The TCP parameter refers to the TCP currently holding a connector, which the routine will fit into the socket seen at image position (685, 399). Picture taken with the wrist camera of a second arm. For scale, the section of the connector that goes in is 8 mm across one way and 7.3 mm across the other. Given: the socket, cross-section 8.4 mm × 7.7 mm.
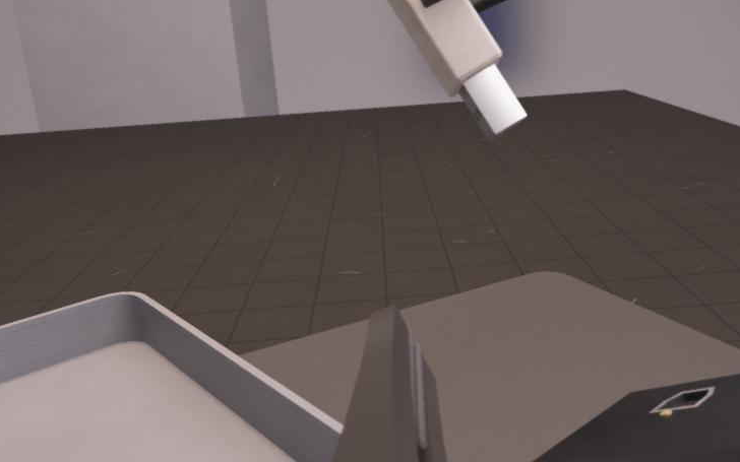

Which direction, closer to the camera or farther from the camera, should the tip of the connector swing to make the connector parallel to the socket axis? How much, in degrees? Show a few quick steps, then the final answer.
Tip at (508, 129)
20 mm back along its center line: (453, 43)
If it were straight, that would be at (468, 37)
The difference has a component of 3.5 px closer to the camera
At about 1.59 px/mm, that's 3.5 / 1.59 = 2.2 mm
Its back end leans asin(2.2 / 20) = 6° that way, so its tip points farther from the camera
=> 6° closer

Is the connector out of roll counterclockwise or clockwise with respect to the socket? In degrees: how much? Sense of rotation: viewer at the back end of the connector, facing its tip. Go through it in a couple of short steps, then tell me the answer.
Across its tip, its midline runs from (493, 139) to (524, 119)
Matched to the socket, that would run from (497, 135) to (519, 123)
So it's rolled about 36° clockwise
=> 36° clockwise

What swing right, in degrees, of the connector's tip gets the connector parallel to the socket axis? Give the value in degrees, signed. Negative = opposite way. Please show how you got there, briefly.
Tip at (508, 129)
20 mm back along its center line: (453, 43)
If it were straight, that would be at (468, 37)
The difference has a component of 14.9 px left
At about 5.18 px/mm, that's 14.9 / 5.18 = 2.9 mm
Its back end leans asin(2.9 / 20) = 8° that way, so its tip points right
=> -8
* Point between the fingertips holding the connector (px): (418, 11)
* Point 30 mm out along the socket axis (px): (616, 249)
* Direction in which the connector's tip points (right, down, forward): [0.53, 0.84, -0.04]
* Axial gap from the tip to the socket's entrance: 59.4 mm
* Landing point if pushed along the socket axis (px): (638, 418)
